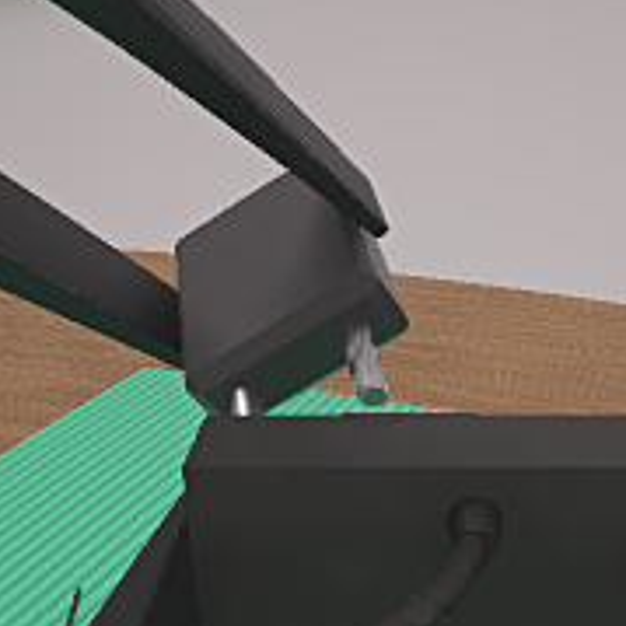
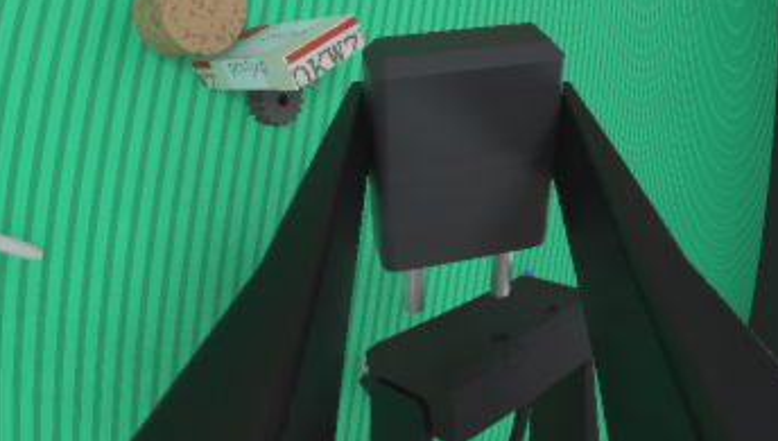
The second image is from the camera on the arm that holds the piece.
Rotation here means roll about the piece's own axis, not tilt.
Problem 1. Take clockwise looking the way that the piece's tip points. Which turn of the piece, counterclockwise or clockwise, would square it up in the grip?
clockwise
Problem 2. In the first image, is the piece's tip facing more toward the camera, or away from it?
toward
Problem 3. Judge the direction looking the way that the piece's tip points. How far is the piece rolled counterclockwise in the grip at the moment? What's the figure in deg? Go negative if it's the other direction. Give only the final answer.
14.7
